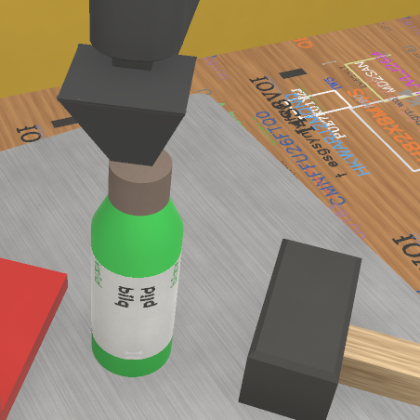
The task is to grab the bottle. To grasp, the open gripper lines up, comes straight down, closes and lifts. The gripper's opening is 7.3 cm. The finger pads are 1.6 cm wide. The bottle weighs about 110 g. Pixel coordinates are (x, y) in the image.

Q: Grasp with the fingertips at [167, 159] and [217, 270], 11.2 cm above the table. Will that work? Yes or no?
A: No
